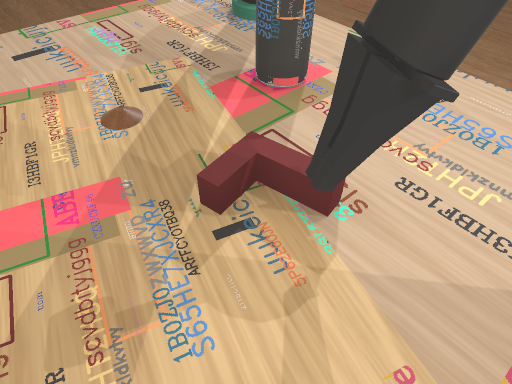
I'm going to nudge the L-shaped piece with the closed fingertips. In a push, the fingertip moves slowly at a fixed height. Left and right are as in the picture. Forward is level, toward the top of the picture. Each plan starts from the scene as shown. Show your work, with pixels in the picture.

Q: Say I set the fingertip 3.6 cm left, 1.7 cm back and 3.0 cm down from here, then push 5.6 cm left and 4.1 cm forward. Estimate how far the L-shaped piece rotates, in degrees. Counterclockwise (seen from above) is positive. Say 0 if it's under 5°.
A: Center of mass: (267, 174)
Path: (270, 223) to (203, 186)
Looking along the push, its line passes 4.2 cm left of the center of mass.
Pushing on the left turns it clockwise.
Answer: -33

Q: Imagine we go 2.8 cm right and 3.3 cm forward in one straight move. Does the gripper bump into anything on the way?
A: Path of the gripper's tip: (318, 181) to (347, 154)
Height above the table: 4.2 cm to 4.2 cm
Nothing is in the way.
Answer: No
